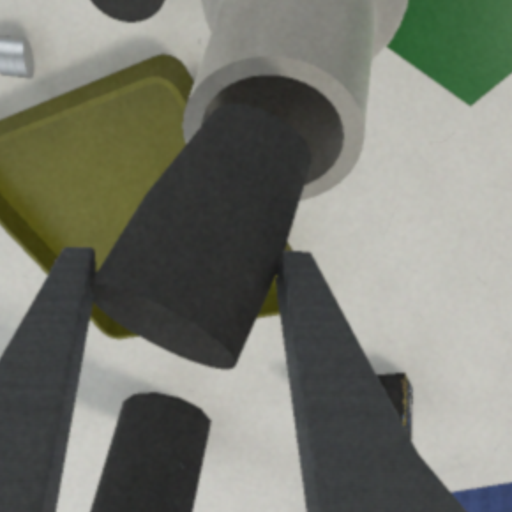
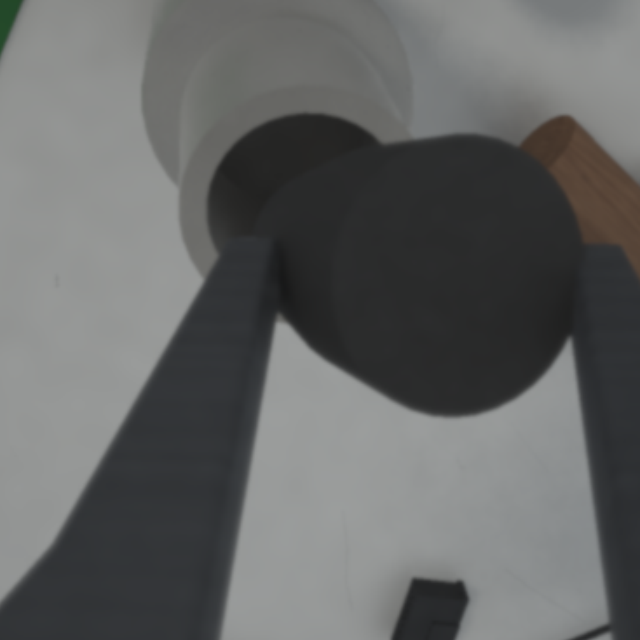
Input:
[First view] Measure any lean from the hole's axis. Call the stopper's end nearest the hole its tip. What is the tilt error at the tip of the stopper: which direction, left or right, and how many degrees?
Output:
Right, 14°

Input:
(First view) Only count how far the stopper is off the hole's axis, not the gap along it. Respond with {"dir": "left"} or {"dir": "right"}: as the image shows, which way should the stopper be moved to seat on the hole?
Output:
{"dir": "right"}

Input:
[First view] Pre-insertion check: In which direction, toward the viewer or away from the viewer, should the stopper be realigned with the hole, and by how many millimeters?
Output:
Away from the viewer, 2.6 mm

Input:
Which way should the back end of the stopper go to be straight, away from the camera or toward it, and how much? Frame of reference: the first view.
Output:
Toward the camera, 19 degrees.

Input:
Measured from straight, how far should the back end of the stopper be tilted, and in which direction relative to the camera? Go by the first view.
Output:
19°, toward the camera

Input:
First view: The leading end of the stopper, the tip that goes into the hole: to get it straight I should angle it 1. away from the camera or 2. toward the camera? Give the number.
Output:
1
